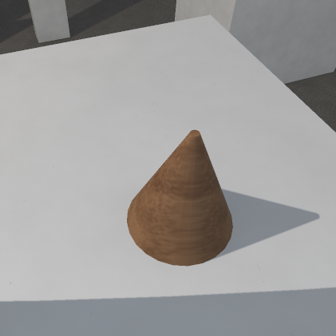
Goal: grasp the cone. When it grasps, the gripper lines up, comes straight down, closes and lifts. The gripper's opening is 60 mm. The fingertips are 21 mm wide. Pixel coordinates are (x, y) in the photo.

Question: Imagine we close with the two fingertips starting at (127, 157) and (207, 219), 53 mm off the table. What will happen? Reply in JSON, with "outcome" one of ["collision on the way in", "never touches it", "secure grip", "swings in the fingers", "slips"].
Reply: {"outcome": "slips"}
